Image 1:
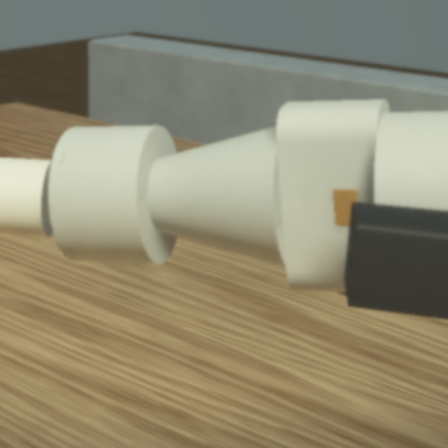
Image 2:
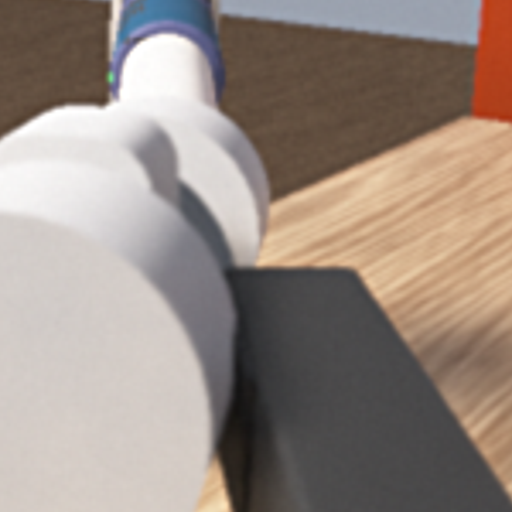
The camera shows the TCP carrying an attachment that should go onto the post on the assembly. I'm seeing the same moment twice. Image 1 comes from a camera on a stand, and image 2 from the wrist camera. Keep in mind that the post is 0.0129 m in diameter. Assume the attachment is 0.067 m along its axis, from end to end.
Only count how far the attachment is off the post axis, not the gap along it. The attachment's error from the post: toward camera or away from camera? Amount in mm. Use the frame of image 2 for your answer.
Toward camera, 1 mm.
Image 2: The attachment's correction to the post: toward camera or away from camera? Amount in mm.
Away from camera, 1 mm.
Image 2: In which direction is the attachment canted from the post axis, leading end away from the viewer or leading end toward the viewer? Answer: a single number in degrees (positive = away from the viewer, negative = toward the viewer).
6
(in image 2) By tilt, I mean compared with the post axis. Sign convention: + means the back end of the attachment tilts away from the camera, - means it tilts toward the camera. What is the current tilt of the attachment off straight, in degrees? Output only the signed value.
-6
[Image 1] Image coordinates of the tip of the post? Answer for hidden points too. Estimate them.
[51, 198]
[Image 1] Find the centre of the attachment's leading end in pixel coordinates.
[74, 193]
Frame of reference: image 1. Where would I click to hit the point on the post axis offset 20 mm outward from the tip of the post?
[169, 207]
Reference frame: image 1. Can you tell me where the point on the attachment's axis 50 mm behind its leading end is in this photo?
[387, 196]
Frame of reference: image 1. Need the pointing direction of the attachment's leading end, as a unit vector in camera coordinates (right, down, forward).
[-0.89, 0.03, 0.46]
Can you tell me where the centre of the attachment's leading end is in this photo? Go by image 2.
[160, 202]
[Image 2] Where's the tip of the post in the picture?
[169, 203]
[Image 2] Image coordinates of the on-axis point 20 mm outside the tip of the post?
[170, 266]
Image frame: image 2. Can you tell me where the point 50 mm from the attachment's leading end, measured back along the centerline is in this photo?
[57, 338]
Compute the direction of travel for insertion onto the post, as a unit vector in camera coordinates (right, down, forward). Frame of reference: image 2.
[0.08, -0.24, 0.97]
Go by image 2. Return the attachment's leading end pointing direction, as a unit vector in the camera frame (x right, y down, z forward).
[0.22, -0.14, 0.96]
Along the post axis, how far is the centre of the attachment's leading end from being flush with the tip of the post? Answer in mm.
4 mm
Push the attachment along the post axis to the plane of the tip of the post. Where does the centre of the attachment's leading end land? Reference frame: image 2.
[160, 190]
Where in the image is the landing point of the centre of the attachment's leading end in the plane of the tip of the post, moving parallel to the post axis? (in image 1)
[49, 192]
